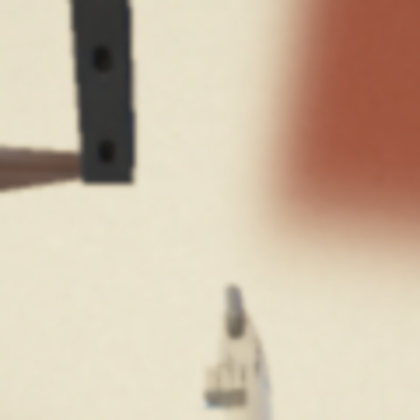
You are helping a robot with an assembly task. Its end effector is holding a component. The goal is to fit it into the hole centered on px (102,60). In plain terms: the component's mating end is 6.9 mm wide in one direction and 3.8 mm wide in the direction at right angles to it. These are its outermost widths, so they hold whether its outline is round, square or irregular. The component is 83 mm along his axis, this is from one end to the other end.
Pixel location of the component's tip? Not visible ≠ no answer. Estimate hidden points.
(232, 296)
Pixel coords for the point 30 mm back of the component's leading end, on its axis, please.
(246, 399)
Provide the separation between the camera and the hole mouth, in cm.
26.2 cm
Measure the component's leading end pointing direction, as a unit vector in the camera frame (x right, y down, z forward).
[-0.06, -0.65, 0.76]
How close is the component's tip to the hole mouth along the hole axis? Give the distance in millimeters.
59 mm
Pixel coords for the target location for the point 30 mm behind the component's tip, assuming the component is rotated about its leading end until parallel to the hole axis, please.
(234, 400)
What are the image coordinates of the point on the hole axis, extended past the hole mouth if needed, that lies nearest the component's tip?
(78, 202)
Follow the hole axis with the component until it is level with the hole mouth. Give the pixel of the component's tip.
(227, 143)
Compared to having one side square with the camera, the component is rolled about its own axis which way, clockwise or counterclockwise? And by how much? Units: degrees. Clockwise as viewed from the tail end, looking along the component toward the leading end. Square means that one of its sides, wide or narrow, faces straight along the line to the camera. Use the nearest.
Unclear from this view: somewhere between 13.0 degrees clockwise and 20.0 degrees counterclockwise. I'd look again from closer, or from another side.
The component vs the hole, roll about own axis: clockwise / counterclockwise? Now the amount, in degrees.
Hard to tell from this view: somewhere between 4.0 degrees clockwise and 29.0 degrees counterclockwise. A closer look or another angle would help.
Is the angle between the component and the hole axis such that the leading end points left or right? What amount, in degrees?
Left, 4.2 degrees
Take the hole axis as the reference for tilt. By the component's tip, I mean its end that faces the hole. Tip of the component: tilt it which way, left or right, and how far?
4.2° to the right
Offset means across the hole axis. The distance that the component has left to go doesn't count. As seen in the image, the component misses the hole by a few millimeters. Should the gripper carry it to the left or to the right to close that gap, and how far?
To the left, 32 mm
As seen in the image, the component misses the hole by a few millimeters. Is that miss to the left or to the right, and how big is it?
To the right, 32 mm
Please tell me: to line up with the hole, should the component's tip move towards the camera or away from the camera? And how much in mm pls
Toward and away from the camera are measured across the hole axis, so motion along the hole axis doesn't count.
Towards, 22 mm
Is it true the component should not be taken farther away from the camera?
Yes
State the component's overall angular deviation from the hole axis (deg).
4.2 degrees
